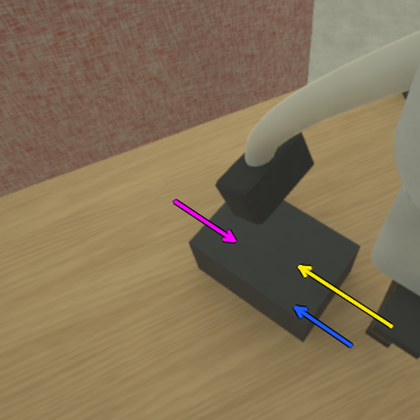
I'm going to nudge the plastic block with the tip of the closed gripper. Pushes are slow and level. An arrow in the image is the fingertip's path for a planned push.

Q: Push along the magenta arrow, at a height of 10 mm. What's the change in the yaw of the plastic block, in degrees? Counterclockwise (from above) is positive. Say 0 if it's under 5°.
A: 0
